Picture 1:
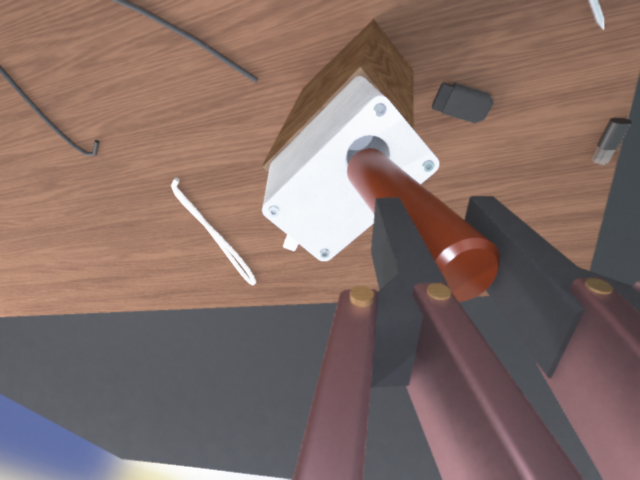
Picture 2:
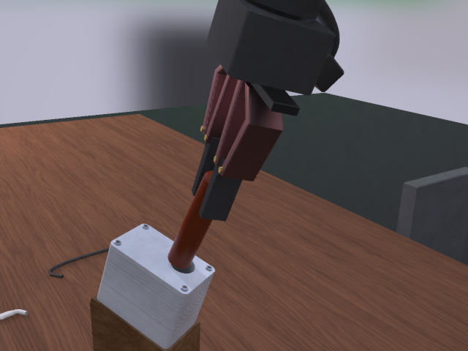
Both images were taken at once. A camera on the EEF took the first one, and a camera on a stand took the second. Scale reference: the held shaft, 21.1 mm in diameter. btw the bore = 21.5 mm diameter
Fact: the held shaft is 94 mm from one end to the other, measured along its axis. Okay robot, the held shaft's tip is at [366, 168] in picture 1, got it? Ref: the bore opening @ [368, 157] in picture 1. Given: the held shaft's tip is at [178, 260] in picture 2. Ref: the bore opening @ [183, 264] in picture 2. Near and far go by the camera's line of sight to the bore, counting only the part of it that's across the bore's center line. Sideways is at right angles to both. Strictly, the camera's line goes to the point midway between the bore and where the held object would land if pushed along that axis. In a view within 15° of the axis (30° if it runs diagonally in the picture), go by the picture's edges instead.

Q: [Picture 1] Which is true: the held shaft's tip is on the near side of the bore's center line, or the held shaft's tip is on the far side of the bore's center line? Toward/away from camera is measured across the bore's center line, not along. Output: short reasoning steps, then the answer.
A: Picture 1: tip at [366, 168], bore at [368, 157]
Picture 2: tip at [178, 260], bore at [183, 264]
Let g be the gap along the axis, d the offset away from picture 1's camera, and s the offset to the right in picture 1
s ≈ -3.1 mm
In picture 1 it looks 4.3 mm out along the axis: 0.37 g + 0.93 d + 0.02 s = 4.3
In picture 2 it looks 1.8 mm out along the axis: 0.79 g - 0.47 d - 0.39 s = 1.8
Solving: g = 2.9 mm, d = 3.6 mm
So: far side
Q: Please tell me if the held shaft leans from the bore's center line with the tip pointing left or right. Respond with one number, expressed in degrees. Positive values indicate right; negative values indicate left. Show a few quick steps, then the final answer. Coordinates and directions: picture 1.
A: Tip at [366, 168]
50 mm back along its center line: [405, 209]
If it were straight, that would be at [388, 216]
The difference has a component of 18.4 px right
At about 2.74 px/mm, that's 18.4 / 2.74 = 6.7 mm
Its back end leans asin(6.7 / 50) = 8° that way, so its tip points left
So: -8
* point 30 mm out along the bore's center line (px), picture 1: [380, 181]
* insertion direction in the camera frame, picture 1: [-0.07, -0.52, 0.85]
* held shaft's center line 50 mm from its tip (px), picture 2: [198, 219]
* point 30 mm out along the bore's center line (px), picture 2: [192, 237]
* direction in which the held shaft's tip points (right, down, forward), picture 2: [-0.38, 0.76, 0.54]
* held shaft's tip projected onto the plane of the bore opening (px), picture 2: [177, 263]
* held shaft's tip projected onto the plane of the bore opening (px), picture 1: [365, 166]
